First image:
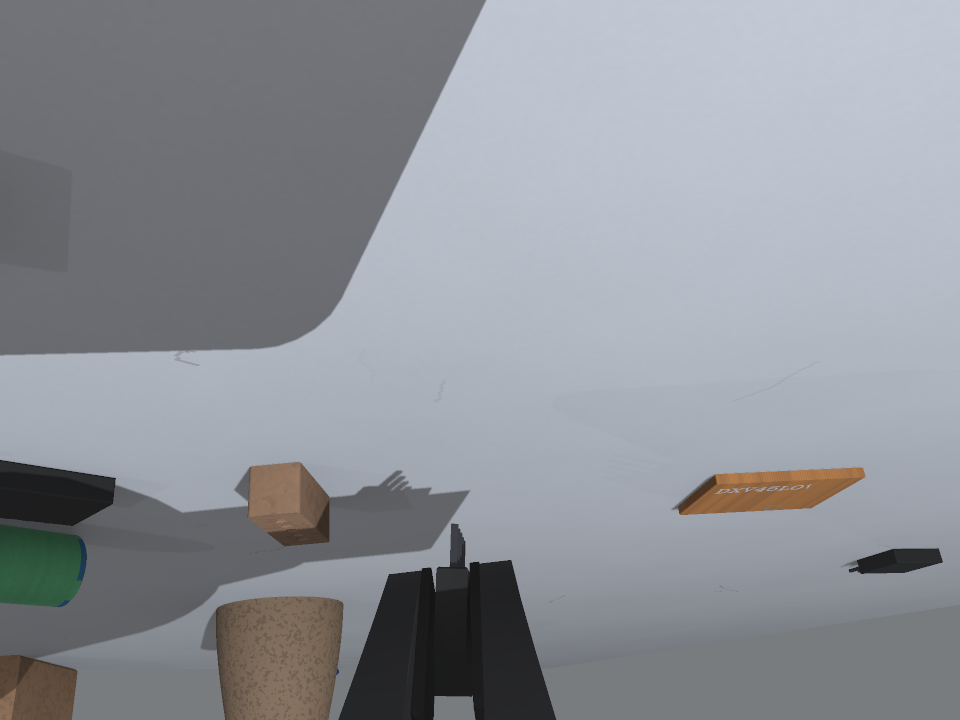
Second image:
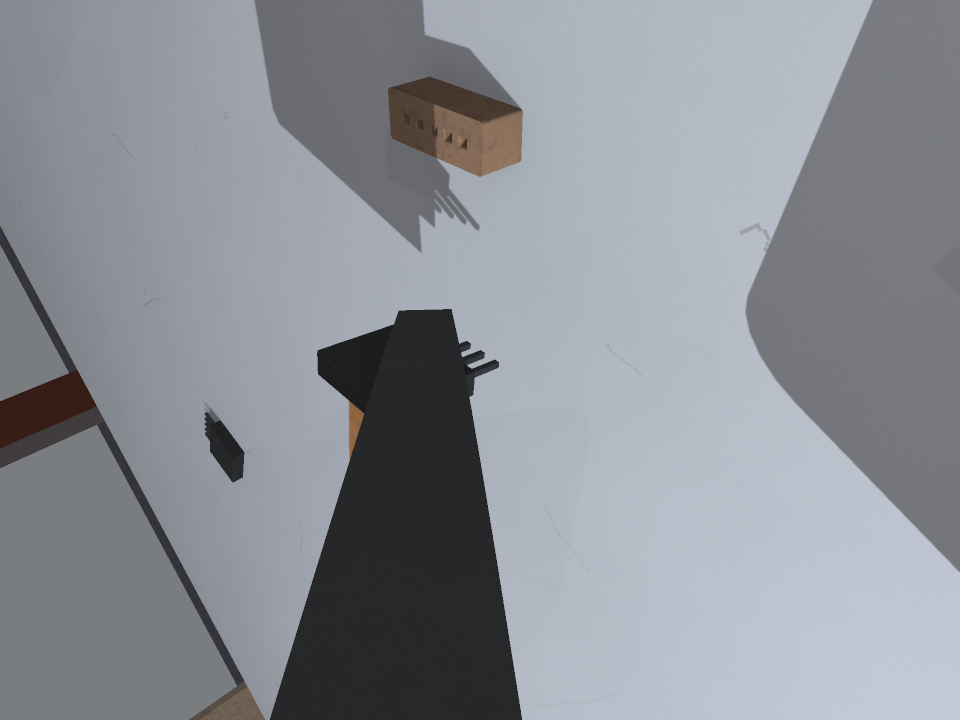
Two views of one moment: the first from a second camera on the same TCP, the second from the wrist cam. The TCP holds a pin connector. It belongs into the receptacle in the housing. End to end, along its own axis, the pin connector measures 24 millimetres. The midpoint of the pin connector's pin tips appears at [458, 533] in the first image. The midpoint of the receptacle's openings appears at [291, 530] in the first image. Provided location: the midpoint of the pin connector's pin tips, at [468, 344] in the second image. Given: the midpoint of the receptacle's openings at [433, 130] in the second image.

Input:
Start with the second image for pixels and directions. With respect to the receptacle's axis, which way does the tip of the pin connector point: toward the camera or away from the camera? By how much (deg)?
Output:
Away, 1 degree
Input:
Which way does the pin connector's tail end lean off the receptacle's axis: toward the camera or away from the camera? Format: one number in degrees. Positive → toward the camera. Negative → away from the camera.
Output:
1
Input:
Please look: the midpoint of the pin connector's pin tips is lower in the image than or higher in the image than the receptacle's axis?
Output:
Lower
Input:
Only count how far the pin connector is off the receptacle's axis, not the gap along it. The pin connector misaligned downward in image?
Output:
Yes
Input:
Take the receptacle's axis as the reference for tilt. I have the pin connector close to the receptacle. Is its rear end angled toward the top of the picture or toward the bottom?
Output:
Top
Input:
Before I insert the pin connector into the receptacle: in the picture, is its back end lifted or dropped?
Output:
Lifted
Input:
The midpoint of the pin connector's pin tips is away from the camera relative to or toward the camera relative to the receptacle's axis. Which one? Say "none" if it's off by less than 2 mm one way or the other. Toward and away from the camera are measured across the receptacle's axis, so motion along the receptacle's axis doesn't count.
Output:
Away
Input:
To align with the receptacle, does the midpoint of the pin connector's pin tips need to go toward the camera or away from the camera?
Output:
Toward
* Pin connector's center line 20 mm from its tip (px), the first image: [454, 670]
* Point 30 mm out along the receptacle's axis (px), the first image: [287, 714]
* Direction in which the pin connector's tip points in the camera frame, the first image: [0.02, -0.92, 0.38]
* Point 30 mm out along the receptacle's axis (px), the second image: [270, 183]
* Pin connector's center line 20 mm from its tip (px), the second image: [368, 383]
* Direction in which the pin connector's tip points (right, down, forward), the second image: [0.75, -0.30, 0.59]
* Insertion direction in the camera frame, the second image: [0.73, -0.40, 0.55]
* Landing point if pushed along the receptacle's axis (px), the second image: [498, 329]
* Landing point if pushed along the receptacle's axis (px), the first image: [455, 490]
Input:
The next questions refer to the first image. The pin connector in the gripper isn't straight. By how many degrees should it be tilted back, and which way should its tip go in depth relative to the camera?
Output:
3°, tip away from the camera
